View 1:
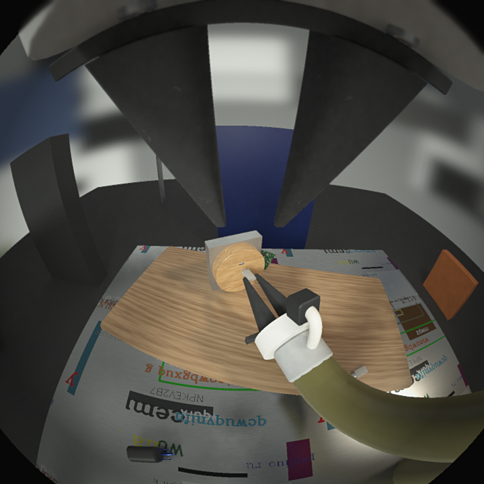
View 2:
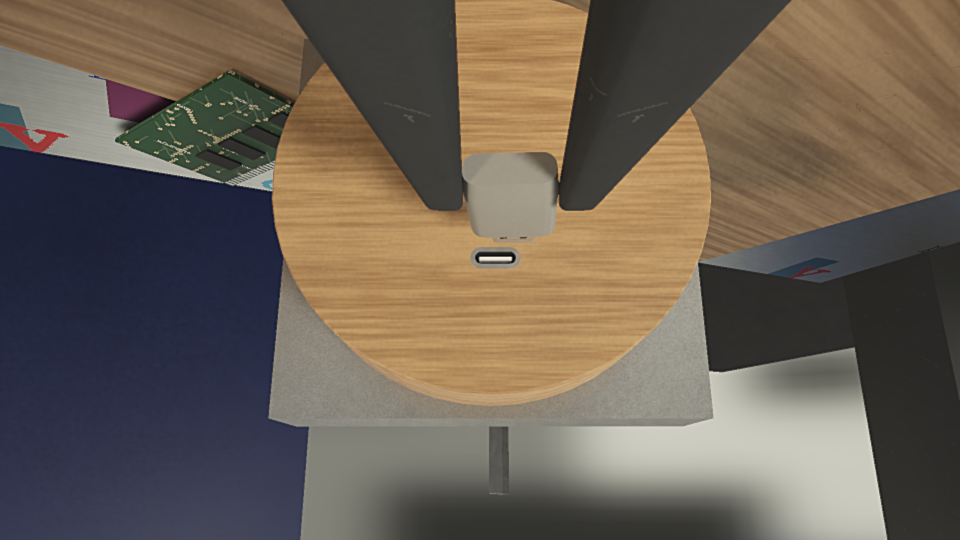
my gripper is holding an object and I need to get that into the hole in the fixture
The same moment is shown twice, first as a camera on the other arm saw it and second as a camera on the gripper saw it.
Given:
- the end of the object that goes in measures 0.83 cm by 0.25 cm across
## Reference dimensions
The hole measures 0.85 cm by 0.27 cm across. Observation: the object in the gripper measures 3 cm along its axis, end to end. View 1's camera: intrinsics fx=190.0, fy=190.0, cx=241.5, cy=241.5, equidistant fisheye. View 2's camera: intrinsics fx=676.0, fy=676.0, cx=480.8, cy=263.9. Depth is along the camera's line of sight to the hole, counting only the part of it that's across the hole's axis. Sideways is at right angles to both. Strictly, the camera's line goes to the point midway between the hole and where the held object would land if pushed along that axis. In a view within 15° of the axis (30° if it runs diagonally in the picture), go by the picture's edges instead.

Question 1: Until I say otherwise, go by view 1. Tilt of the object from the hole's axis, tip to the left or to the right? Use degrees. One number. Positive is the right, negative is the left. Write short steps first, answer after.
Tip at (243, 268)
20 mm back along its center line: (249, 276)
If it were straight, that would be at (248, 276)
The difference has a component of 0.7 px to the right
At about 0.64 px/mm, that's 0.7 / 0.64 = 1.1 mm
Its tail end leans asin(1.1 / 20) = 3° that way, so its tip points to the left
Final answer: -3
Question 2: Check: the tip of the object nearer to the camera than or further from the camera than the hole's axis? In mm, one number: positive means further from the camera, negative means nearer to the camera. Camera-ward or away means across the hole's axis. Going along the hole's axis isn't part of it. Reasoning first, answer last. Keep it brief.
View 1: tip at (243, 268), hole at (241, 263)
View 2: tip at (513, 237), hole at (495, 257)
Let g be the gap along the axis, d the offset away from view 1's camera, and s the offset to the right in view 1
s ≈ -2.6 mm
In view 1 it looks 8.4 mm out along the axis: 0.71 g + 0.7 d = 8.4
In view 2 it looks 3.2 mm across the axis (right is positive): -0.53 d - 0.85 s = 3.2
Solving: g = 13.7 mm, d = -1.9 mm
Final answer: -1.9
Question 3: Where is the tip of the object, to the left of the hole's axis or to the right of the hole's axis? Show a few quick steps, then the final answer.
Tip at (243, 268), hole at (241, 263)
Gap along the axis ≈ 13.7 mm
Pushed straight in, it lands at (239, 264)
Its miss has a component of 1.5 px to the left
Scale that way ≈ 0.59 px/mm
Offset = 1.5 / 0.59 = 2.5 mm
Final answer: Left
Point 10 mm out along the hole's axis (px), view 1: (243, 267)
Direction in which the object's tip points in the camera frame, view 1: [-0.48, -0.48, 0.74]
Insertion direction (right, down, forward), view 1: [-0.42, -0.49, 0.76]
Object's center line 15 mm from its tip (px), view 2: (511, 206)
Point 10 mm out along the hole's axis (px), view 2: (496, 241)
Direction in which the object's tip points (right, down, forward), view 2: [0.07, 0.30, 0.95]
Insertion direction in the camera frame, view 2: [0.00, 0.30, 0.95]
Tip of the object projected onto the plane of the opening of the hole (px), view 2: (510, 259)
